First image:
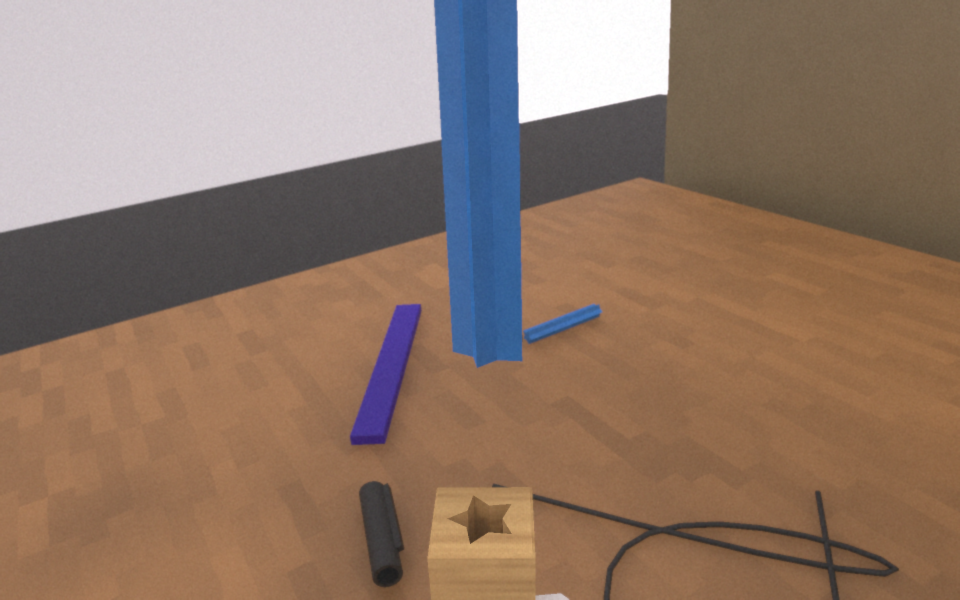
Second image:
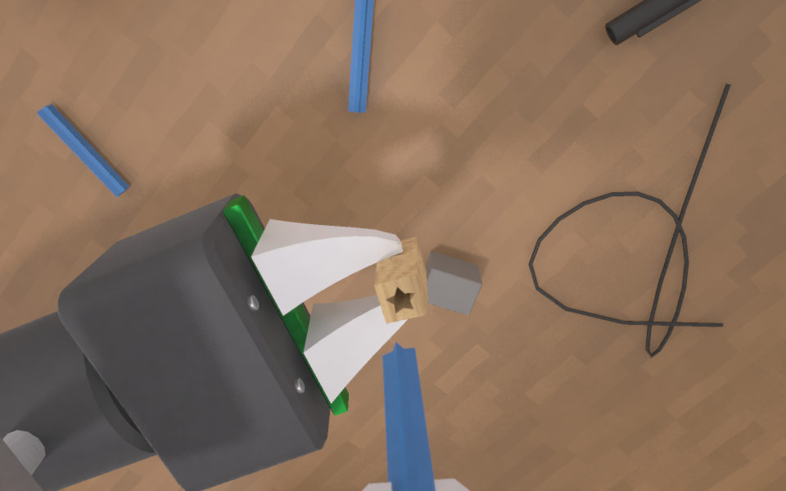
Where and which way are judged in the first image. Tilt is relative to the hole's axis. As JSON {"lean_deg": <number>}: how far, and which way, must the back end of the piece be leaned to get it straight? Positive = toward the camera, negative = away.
{"lean_deg": 4.5}
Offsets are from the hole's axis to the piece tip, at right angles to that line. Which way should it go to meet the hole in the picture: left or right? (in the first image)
Left
